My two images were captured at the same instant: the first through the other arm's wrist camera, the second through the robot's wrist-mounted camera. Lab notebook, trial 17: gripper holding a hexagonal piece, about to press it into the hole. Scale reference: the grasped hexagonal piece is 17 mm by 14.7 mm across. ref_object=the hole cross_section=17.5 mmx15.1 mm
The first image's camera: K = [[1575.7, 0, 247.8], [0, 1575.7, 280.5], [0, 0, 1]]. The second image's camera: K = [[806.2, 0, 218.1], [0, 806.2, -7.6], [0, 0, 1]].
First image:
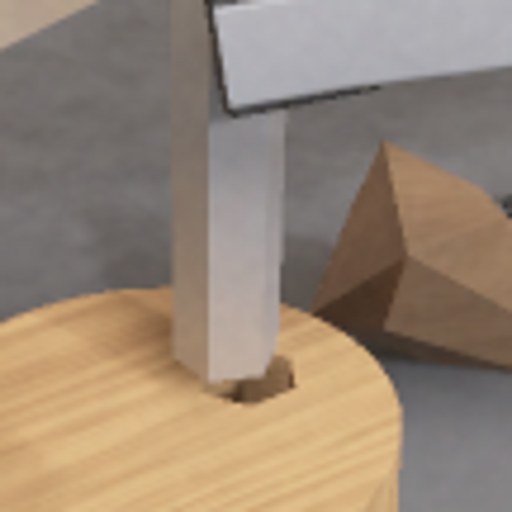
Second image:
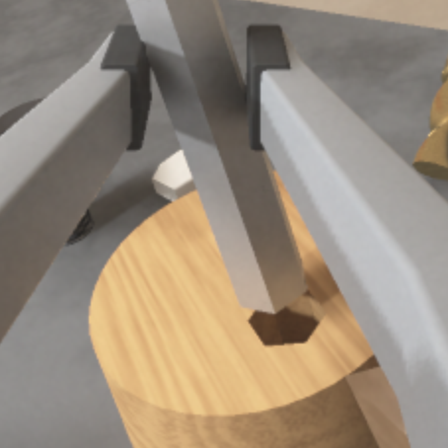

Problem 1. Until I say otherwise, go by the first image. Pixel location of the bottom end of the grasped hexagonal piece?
(226, 351)

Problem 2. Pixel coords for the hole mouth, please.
(246, 375)

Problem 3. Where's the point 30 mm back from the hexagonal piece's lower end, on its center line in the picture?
(228, 188)

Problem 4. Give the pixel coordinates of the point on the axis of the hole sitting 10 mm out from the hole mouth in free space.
(245, 323)

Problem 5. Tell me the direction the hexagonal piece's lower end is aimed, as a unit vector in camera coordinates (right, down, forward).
[-0.02, 0.84, 0.55]

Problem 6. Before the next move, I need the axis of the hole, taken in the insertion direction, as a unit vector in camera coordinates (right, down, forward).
[0.01, 0.86, 0.51]

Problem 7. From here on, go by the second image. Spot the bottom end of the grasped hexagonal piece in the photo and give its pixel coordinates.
(272, 284)

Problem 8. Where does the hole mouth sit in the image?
(286, 316)

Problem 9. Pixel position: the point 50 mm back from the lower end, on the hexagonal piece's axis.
(204, 90)

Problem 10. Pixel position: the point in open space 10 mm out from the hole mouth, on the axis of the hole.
(276, 280)

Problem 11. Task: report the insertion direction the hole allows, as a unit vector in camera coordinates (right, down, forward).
[0.24, 0.90, 0.36]

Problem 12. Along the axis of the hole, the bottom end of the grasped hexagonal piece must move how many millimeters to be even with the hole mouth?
6.2 mm

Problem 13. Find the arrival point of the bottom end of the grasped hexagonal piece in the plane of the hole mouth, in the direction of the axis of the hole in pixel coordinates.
(278, 306)

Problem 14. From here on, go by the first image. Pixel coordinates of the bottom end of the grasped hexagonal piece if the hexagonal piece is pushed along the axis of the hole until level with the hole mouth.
(226, 383)

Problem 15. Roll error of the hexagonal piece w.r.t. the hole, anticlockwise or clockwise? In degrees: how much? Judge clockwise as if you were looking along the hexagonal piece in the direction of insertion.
clockwise, 23°

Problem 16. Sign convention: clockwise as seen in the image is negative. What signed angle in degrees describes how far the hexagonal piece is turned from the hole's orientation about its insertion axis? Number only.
-23

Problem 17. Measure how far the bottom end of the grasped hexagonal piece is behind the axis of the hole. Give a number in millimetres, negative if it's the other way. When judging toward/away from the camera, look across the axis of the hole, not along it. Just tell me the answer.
-2.3

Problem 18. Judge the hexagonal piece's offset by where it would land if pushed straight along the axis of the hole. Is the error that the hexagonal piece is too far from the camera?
No

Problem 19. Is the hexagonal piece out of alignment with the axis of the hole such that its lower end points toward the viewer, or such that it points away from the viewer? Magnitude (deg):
away, 2°

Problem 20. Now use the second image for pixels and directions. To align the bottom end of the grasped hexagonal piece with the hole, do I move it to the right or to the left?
right

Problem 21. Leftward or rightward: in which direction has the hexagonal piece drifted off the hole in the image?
Leftward
